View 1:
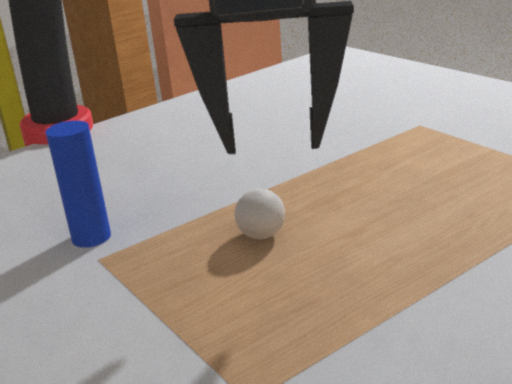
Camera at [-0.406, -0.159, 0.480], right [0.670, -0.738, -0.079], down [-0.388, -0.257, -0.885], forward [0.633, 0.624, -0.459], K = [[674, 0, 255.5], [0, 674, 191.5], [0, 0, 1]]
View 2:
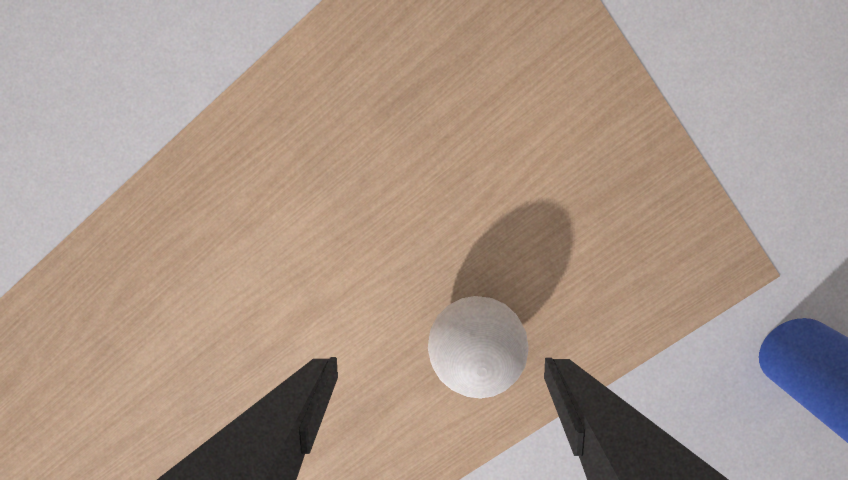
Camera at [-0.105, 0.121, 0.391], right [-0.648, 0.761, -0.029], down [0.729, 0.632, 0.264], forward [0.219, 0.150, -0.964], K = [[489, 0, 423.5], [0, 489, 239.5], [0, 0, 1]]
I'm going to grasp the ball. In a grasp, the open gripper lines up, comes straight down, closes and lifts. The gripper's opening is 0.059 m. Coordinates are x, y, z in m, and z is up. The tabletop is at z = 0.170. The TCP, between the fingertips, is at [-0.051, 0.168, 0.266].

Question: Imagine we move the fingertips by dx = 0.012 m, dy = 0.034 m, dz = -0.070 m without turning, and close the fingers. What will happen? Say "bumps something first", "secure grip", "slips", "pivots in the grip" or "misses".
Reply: secure grip
